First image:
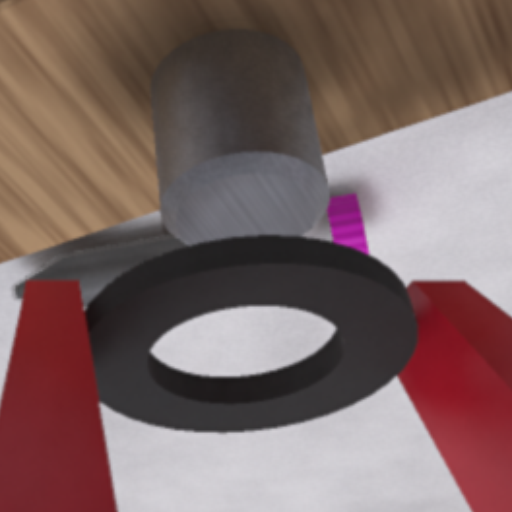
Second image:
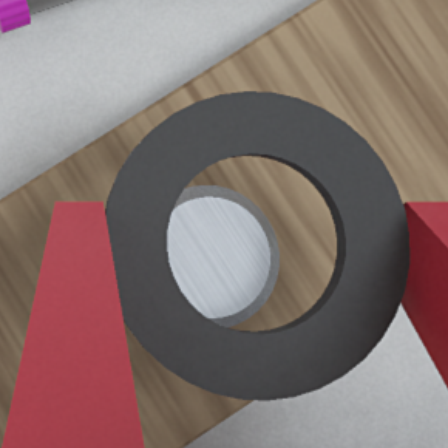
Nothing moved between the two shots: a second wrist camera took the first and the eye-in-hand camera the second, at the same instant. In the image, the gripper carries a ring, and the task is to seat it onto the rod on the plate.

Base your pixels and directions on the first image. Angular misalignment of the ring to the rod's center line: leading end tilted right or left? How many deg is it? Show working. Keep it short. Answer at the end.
Leading end at [240, 329]
10 mm back along its center line: [251, 400]
If it were straight, that would be at [249, 400]
The difference has a component of 2.2 px right
At about 8.35 px/mm, that's 2.2 / 8.35 = 0.3 mm
Its back end leans asin(0.3 / 10) = 2° that way, so its leading end points left
=> 2 deg left
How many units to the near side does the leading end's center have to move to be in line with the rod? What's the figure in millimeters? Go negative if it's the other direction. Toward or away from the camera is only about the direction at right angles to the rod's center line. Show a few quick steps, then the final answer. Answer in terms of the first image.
Leading end at [240, 329], rod at [245, 217]
Gap along the axis ≈ 16.3 mm
Pushed straight on, it lands at [226, 227]
Its miss has a component of 7.4 px to the far side
Scale that way ≈ 4.3 px/mm
Offset = 7.4 / 4.3 = 1.7 mm
=> 1.7
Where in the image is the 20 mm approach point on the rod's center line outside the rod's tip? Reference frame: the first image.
[264, 346]
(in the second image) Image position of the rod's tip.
[210, 257]
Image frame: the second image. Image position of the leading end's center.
[250, 242]
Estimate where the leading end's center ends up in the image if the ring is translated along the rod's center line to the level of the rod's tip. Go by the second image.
[224, 242]
